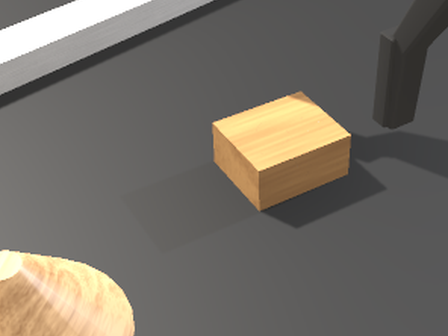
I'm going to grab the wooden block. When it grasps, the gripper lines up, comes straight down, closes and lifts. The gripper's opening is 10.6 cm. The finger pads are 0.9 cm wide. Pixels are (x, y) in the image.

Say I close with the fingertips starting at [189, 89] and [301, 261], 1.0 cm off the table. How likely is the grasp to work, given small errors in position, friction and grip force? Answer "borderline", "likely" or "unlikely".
borderline
